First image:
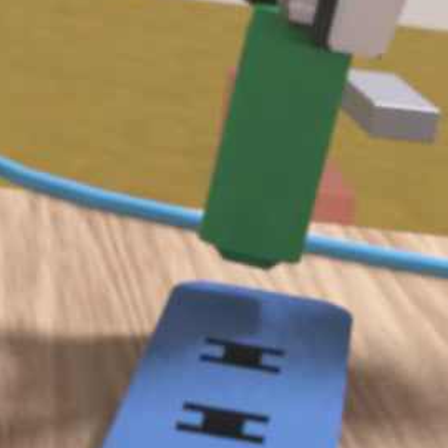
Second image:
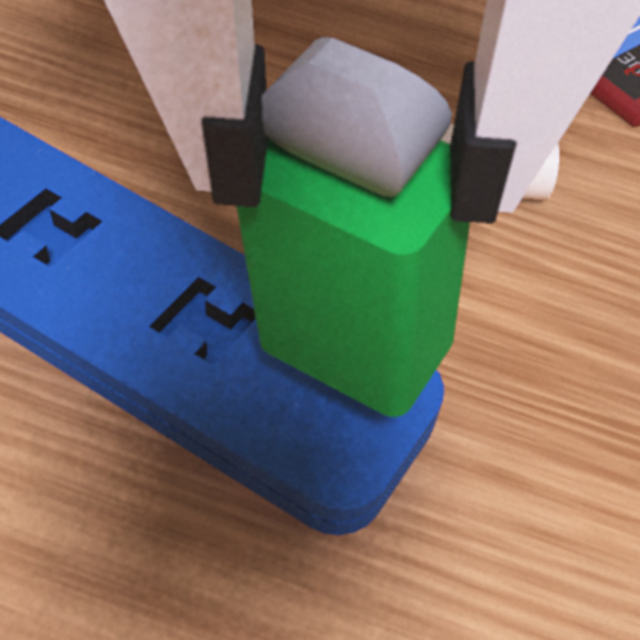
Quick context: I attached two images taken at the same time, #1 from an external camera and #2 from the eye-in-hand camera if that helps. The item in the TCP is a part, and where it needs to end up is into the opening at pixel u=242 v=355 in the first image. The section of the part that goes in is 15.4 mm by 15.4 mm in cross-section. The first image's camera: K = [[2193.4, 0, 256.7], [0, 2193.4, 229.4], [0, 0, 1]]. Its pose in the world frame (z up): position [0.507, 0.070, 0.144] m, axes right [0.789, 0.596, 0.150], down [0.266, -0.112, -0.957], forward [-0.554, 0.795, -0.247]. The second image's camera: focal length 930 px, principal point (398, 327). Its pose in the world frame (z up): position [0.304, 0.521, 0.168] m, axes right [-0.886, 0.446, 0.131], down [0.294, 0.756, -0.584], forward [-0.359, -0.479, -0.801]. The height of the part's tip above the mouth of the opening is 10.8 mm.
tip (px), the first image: (246, 258)
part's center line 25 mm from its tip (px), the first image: (273, 148)
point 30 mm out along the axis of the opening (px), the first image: (265, 210)
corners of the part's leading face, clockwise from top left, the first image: (227, 246), (270, 256), (267, 271), (222, 260)
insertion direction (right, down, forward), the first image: [-0.15, 0.96, 0.25]
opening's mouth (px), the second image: (205, 319)
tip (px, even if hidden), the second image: (357, 357)
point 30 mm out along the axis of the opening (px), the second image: (199, 219)
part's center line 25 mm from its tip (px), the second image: (356, 277)
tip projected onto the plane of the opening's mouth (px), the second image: (352, 388)
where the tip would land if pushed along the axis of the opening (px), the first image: (239, 306)
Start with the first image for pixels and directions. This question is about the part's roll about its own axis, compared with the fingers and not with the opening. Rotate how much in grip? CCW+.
+29°
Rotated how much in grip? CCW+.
-29°
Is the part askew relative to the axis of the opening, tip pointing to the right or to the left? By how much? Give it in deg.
5° left
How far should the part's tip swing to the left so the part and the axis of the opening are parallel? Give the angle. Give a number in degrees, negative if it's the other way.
-5
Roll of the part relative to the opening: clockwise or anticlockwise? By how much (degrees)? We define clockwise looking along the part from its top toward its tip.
1° anticlockwise
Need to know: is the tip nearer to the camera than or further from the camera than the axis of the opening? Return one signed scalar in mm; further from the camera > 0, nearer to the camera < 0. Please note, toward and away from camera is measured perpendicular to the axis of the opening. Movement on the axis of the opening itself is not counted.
+33.3
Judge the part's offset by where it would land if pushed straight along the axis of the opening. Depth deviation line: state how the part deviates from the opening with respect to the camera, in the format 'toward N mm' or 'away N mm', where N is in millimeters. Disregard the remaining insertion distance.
away 33.3 mm
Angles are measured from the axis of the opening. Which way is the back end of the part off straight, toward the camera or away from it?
Toward the camera, by 4°.
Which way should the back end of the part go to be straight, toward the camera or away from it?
Away from the camera, by 4°.
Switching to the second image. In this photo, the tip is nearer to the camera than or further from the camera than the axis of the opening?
nearer
